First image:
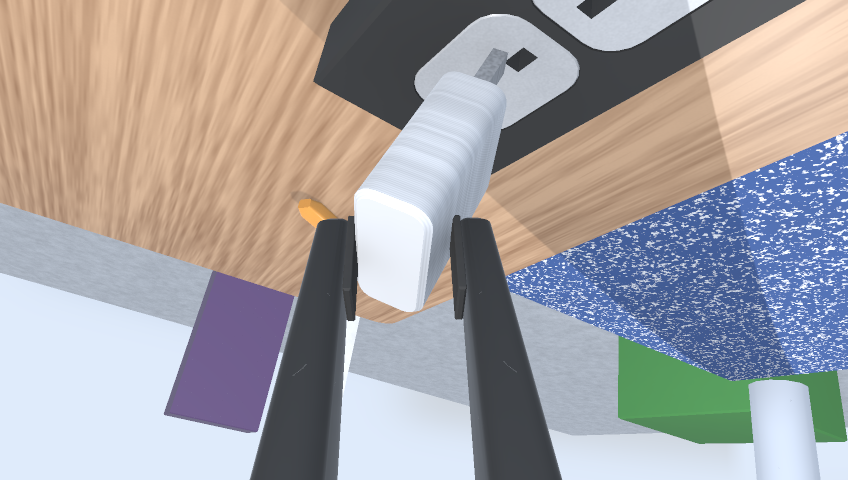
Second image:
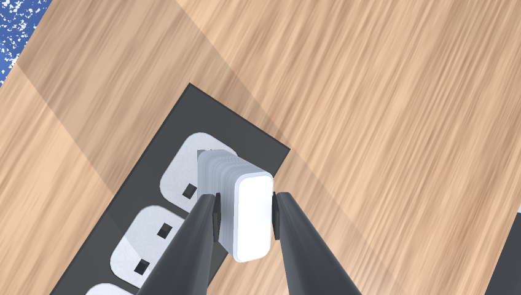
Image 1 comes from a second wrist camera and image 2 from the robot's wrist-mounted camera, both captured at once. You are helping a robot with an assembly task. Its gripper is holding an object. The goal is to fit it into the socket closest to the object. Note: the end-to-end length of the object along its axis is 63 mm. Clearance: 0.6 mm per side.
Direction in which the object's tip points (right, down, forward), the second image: [-0.48, -0.20, 0.85]
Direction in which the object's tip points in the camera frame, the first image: [0.41, -0.70, 0.58]
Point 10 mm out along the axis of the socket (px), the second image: [201, 175]
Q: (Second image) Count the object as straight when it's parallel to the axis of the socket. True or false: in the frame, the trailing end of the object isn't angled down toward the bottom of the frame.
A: False
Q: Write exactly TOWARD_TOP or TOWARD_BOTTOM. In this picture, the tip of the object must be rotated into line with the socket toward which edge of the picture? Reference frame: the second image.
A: TOWARD_BOTTOM
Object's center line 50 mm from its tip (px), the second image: [240, 207]
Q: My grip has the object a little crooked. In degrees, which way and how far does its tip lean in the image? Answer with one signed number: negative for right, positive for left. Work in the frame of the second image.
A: 16.4°
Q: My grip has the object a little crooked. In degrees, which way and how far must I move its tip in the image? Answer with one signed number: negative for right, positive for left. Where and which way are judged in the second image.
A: -16.4°
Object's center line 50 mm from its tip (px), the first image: [414, 219]
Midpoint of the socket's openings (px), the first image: [493, 80]
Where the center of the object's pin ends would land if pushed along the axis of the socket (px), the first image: [494, 80]
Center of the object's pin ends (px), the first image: [492, 94]
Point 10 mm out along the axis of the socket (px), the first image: [489, 109]
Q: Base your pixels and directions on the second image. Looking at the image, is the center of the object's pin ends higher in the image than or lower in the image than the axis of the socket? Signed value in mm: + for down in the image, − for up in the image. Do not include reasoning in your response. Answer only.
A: 0.2
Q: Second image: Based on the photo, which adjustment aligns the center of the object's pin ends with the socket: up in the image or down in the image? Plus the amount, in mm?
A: Up, 0.2 mm
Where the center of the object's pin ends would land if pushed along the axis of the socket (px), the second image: [199, 174]
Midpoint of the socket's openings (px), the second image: [200, 174]
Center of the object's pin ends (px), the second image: [200, 175]
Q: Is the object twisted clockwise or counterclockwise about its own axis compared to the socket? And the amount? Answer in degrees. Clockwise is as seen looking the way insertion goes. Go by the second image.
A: Counterclockwise, 34.7 degrees
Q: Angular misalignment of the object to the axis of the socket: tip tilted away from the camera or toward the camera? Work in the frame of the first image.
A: Away
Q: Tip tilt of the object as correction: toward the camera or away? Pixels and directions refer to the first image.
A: As correction, the tip should be tilted 13.7° toward the camera.
